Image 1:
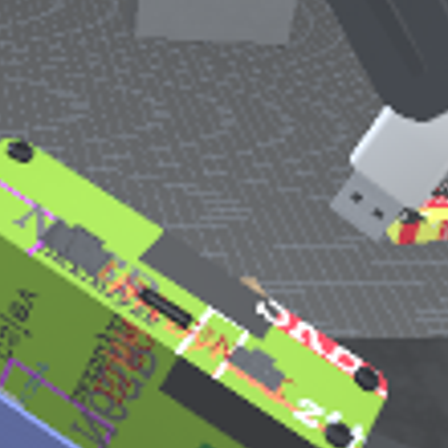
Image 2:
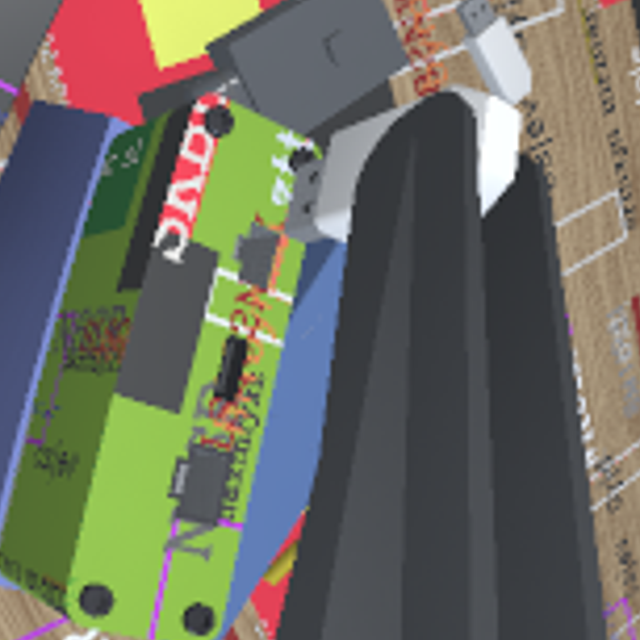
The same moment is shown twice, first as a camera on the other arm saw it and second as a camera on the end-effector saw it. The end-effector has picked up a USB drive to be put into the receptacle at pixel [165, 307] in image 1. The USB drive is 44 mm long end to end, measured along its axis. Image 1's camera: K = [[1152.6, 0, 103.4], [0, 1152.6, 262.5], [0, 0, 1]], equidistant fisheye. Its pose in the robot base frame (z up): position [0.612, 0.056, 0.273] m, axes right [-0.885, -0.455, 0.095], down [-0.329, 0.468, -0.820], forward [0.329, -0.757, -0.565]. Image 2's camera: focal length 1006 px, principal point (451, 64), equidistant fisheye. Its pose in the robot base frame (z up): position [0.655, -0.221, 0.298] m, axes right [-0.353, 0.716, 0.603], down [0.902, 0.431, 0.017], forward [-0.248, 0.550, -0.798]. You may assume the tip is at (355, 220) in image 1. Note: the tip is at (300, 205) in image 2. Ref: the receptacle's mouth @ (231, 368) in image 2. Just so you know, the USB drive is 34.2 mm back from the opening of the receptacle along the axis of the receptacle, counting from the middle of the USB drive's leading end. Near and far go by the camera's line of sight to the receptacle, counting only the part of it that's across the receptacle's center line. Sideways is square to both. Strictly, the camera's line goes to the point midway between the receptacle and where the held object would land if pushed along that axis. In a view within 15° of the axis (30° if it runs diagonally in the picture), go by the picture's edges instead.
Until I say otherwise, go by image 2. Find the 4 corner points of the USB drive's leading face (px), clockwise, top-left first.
(296, 166), (318, 177), (304, 244), (281, 234)
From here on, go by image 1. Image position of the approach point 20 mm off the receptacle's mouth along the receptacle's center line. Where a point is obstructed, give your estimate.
(203, 239)
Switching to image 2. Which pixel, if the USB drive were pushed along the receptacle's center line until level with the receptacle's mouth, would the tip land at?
(198, 228)
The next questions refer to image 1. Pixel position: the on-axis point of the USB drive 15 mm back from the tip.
(395, 167)
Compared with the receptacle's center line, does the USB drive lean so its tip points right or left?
Left
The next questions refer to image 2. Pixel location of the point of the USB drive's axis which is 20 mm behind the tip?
(380, 178)
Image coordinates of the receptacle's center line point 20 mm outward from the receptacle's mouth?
(290, 368)
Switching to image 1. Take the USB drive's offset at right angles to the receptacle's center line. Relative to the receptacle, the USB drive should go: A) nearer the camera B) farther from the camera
A
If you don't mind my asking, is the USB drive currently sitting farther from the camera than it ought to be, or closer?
farther
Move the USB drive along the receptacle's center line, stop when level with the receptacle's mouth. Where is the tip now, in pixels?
(281, 333)
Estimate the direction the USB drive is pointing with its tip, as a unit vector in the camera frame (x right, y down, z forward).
[-0.39, 0.65, 0.65]
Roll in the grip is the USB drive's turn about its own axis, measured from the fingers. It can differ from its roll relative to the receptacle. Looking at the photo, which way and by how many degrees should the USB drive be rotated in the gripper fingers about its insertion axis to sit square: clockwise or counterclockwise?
clockwise, 13°
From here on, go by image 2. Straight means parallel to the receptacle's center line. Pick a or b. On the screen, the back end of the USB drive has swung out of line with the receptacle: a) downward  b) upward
b
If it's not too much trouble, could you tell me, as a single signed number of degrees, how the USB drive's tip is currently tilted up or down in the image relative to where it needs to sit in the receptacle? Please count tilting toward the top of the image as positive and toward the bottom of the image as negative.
-3°
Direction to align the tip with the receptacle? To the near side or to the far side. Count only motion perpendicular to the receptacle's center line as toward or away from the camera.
Far side
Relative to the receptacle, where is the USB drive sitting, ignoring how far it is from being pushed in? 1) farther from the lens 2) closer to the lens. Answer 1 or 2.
2
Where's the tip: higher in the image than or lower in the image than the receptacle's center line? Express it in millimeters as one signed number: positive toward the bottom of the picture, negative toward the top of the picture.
-26.9
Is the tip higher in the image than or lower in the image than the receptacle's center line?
Higher
